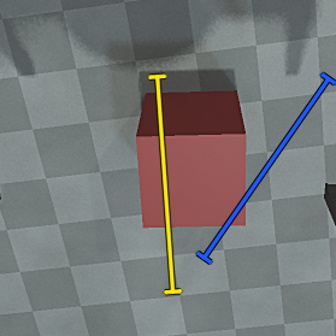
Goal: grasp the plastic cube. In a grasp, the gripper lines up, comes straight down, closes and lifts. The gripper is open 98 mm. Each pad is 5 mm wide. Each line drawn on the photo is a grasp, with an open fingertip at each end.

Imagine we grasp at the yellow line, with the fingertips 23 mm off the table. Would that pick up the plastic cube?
Yes.
